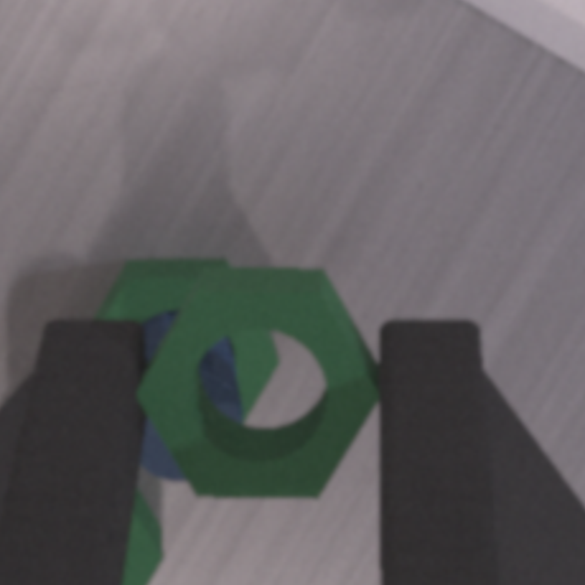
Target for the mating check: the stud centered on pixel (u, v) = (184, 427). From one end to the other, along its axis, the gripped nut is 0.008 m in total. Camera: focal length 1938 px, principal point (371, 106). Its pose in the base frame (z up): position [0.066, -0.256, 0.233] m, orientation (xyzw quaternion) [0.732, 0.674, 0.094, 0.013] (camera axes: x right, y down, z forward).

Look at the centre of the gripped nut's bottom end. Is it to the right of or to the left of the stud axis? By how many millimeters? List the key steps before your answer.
Leading end at (264, 364), stud at (184, 427)
Gap along the axis ≈ 4.3 mm
Pushed straight on, it lands at (260, 350)
Its miss has a component of 87.4 px to the right
Scale that way ≈ 12.3 px/mm
Offset = 87.4 / 12.3 = 7.1 mm
=> 7.1 mm right
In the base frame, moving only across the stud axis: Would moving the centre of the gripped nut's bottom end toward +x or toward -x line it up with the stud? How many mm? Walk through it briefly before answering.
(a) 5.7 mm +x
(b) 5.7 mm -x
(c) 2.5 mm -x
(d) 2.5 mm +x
Move to the right ≈ -7.1 mm, along [-0.06, 1.00, 0.00]
Move further from the camera ≈ 5.3 mm, along [1.00, 0.06, 0.00]
x: -7.1 × -0.06 + 5.3 × 1.0 = 5.7 mm
=> a
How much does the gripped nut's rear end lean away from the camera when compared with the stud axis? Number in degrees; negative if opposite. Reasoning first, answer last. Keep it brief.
If it were straight, the gripped nut would be seen about 16° from end-on
It's seen about 16° from end-on
Its rear end leans 16 - 16 = 0°
=> 0
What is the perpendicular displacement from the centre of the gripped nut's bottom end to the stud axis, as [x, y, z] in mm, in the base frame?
[5.8, -6.7, 0.0]
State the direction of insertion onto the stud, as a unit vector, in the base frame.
[0.00, 0.00, -1.00]
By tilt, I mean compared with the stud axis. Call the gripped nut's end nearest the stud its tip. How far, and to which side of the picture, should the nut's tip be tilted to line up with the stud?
7° to the left
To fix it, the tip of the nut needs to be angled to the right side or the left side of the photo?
It needs to be angled to the left side.
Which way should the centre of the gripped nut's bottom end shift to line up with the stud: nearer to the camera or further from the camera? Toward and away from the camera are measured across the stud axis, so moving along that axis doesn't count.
Further
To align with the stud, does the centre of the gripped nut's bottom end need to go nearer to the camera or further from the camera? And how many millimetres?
5.3 mm further
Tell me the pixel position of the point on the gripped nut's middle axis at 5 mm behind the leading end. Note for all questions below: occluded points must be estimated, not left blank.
(260, 382)
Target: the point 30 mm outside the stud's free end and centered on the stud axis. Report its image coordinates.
(196, 566)
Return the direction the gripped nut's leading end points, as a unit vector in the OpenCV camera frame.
[0.00, -0.14, 0.99]
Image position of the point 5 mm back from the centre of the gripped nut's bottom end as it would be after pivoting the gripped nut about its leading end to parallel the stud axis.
(268, 382)
